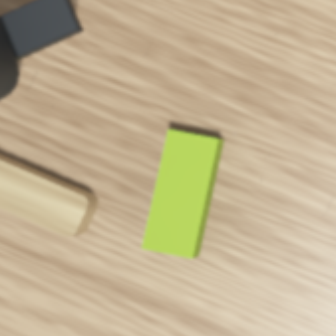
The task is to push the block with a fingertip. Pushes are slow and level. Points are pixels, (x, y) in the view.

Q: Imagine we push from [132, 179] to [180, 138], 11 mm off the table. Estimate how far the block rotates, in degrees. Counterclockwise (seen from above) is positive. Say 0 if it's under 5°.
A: -20
